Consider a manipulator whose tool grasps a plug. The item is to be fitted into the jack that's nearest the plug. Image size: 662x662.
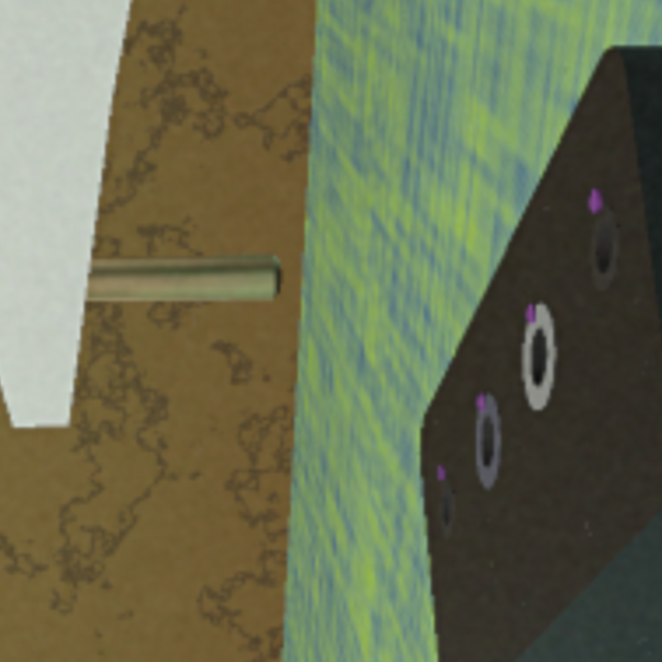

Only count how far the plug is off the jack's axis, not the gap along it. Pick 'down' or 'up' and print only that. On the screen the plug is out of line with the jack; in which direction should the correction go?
up

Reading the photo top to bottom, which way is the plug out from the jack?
Toward the bottom

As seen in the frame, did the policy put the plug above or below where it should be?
Below
